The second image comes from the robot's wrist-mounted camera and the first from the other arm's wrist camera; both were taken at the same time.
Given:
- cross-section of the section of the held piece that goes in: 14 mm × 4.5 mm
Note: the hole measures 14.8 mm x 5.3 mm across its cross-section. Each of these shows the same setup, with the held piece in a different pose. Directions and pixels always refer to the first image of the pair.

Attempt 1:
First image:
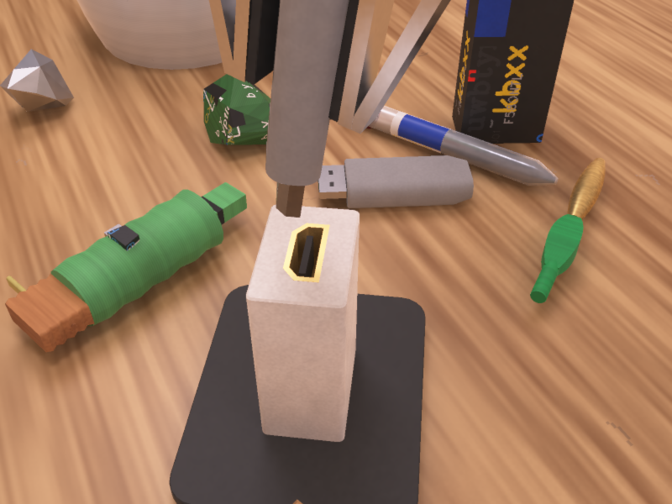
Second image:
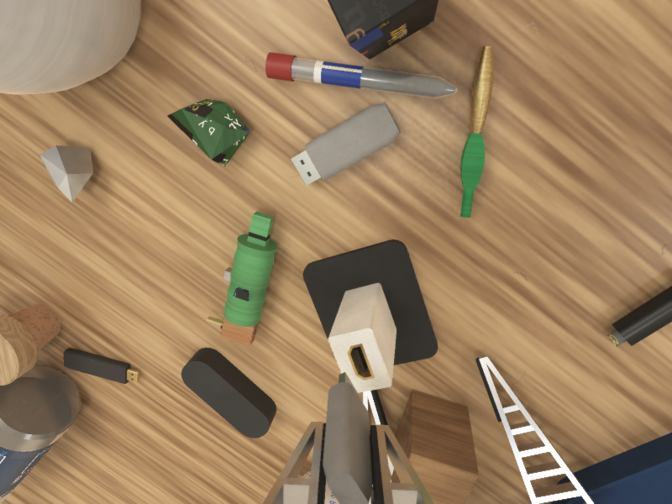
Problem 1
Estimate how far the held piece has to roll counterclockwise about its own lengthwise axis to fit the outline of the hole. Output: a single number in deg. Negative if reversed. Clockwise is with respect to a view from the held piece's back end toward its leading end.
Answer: -9

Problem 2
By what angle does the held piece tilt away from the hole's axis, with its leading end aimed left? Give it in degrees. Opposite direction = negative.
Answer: 8

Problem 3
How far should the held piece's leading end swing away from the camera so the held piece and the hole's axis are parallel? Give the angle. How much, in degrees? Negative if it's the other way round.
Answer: -2
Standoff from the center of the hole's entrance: 15 mm

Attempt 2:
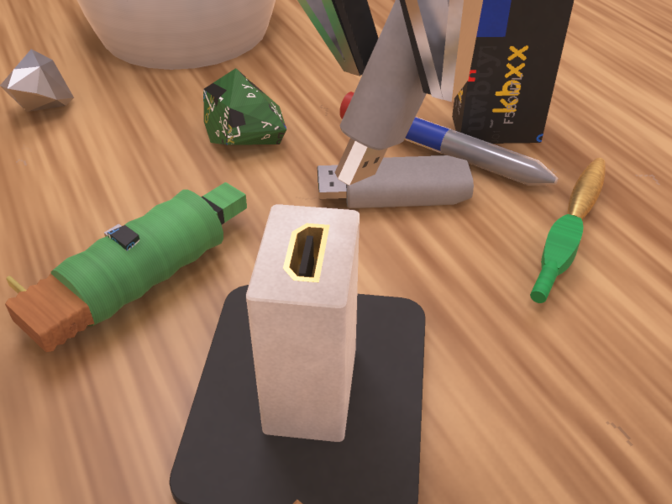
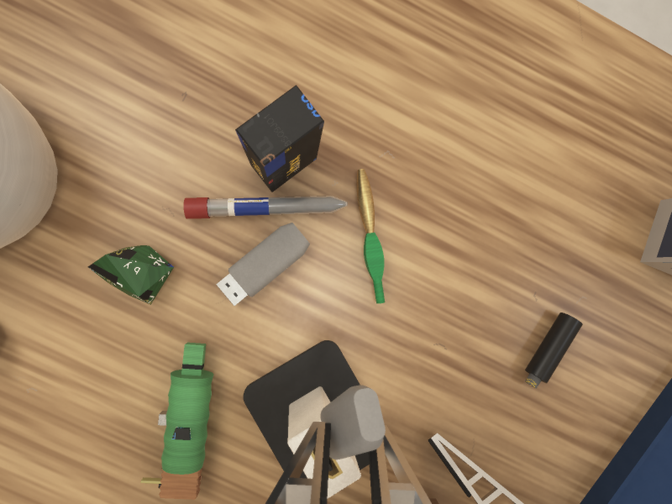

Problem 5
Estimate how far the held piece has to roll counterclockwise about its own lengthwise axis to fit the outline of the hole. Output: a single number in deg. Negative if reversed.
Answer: 23

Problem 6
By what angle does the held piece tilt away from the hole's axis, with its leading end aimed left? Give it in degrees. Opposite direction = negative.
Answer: 23

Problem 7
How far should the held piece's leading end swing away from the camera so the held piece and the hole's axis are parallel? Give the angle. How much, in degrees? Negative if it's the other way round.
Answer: 17

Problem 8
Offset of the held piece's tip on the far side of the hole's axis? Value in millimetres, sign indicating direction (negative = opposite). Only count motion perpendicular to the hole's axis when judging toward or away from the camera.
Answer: 11
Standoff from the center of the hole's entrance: 11 mm
